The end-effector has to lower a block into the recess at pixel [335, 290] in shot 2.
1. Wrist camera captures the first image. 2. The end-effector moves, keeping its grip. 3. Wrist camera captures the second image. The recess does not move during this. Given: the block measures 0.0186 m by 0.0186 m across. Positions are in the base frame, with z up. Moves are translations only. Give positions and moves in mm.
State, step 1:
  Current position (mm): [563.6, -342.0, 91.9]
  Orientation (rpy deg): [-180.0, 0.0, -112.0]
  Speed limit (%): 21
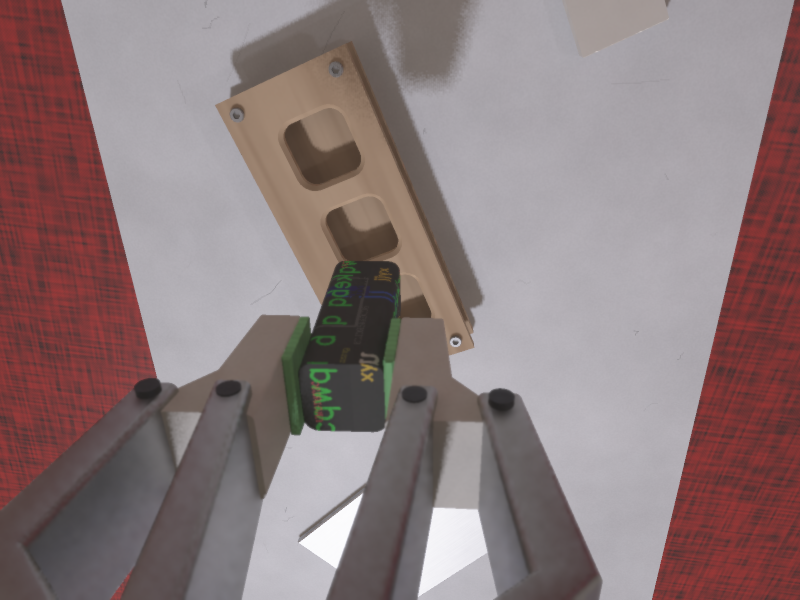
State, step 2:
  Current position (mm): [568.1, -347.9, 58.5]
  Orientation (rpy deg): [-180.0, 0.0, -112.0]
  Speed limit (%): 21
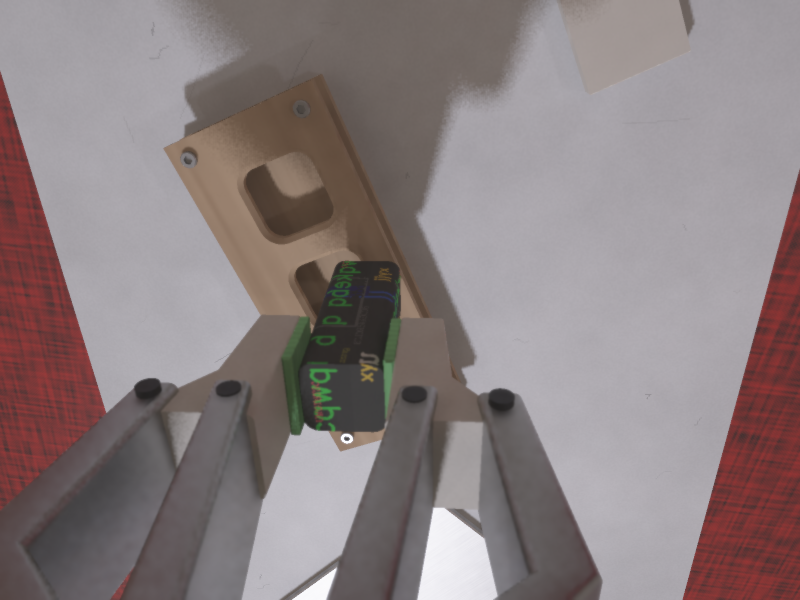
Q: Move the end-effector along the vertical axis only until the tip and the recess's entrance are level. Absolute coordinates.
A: [568.1, -347.9, 49.1]

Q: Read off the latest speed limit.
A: 21%

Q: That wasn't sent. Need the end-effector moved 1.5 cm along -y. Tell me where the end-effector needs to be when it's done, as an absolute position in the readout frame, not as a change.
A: [568.1, -362.9, 58.5]

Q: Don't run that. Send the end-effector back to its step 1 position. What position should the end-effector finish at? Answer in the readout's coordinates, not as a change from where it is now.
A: [563.6, -342.0, 91.9]
